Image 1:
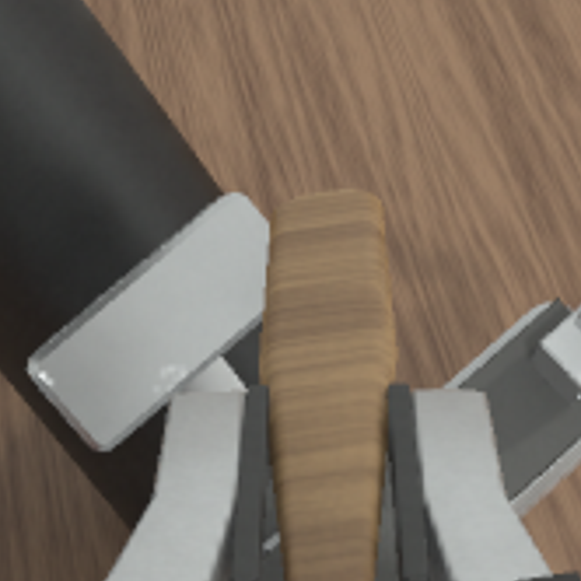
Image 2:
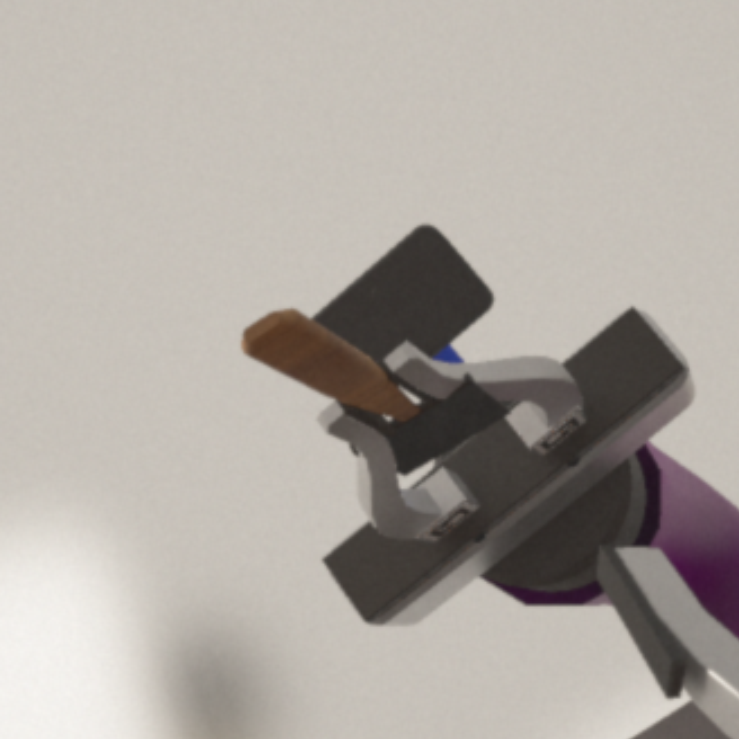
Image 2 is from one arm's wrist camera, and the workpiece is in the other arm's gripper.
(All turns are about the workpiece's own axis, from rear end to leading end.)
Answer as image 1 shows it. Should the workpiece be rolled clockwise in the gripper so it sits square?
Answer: yes
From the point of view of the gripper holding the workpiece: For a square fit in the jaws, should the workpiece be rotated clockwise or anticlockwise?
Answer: clockwise
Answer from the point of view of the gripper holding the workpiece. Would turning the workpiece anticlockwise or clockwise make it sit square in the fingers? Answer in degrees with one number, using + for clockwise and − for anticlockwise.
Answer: 8
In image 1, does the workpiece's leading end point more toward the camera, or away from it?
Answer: away
